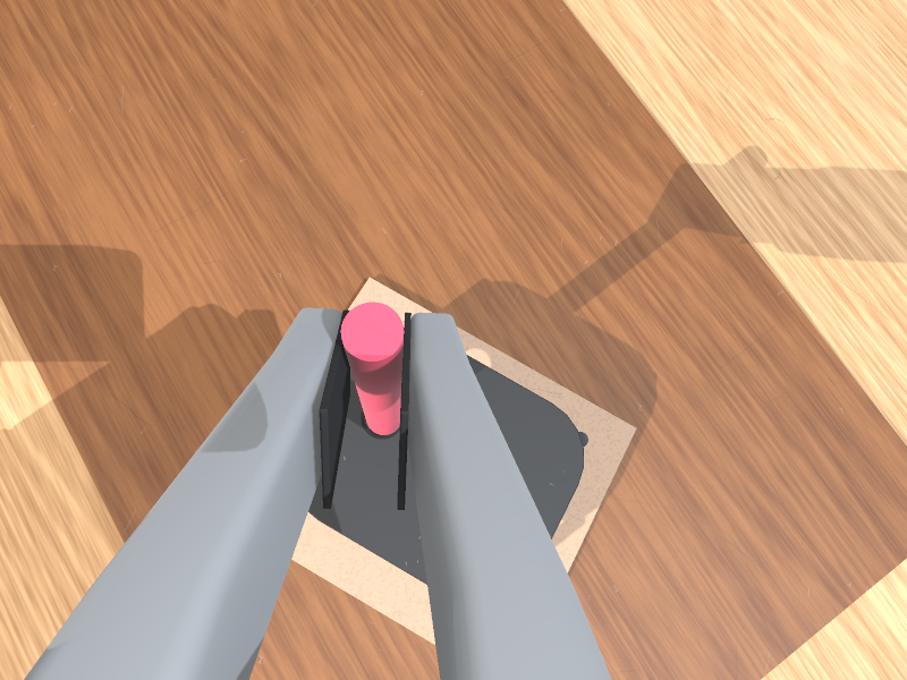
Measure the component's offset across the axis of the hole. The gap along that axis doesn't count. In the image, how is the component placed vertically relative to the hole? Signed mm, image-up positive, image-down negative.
-2 mm
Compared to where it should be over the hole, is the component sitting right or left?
right
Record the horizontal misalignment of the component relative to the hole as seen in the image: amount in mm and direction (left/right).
1 mm right
